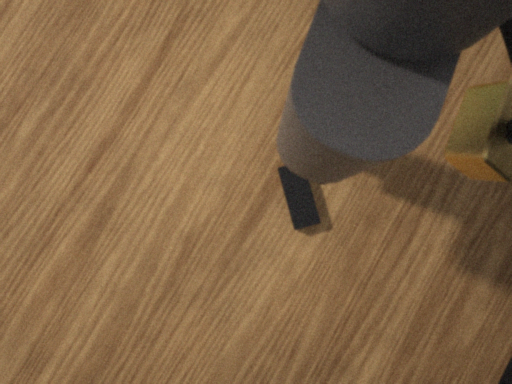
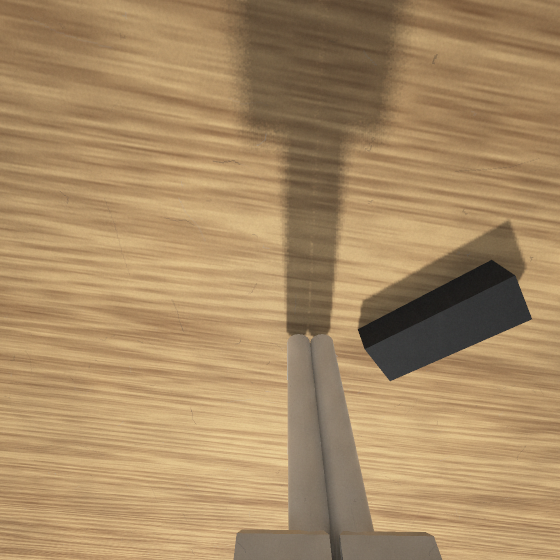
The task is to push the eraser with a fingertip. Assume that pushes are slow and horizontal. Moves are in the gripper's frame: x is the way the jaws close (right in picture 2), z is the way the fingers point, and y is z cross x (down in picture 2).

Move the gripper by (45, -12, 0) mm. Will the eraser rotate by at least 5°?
No

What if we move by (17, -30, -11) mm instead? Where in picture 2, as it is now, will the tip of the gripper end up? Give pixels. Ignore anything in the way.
(365, 311)

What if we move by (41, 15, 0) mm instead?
(398, 376)
